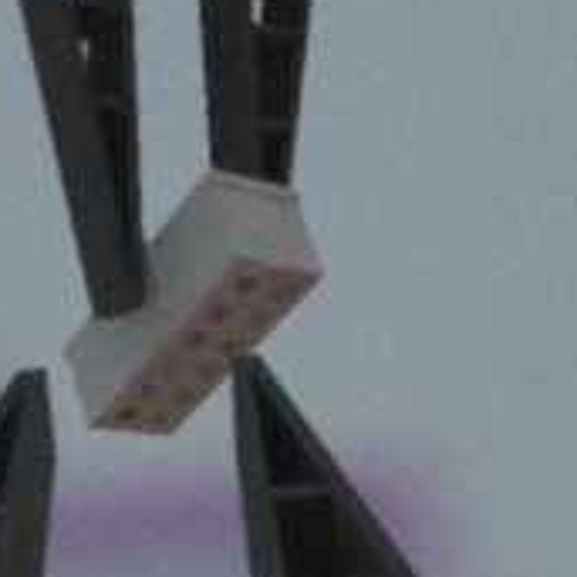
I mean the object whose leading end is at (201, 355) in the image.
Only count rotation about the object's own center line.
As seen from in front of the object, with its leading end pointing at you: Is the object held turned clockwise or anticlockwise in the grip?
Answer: Clockwise
